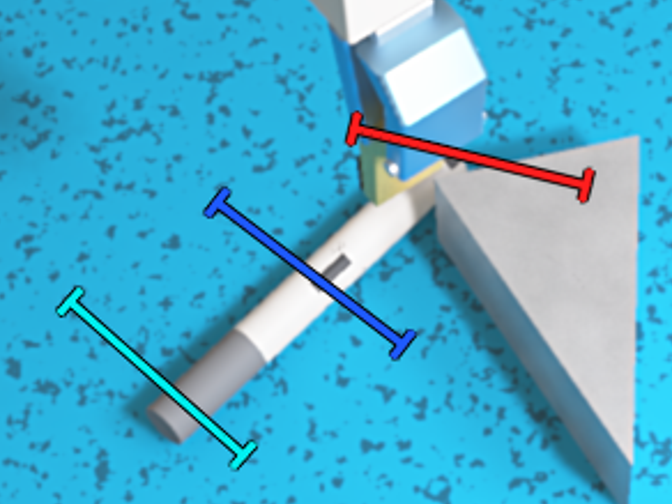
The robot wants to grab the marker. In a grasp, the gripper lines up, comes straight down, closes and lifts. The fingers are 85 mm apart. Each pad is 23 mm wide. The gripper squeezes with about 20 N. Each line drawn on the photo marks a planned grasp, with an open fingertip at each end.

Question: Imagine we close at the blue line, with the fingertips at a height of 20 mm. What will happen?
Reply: The fingers miss it, and close on air.
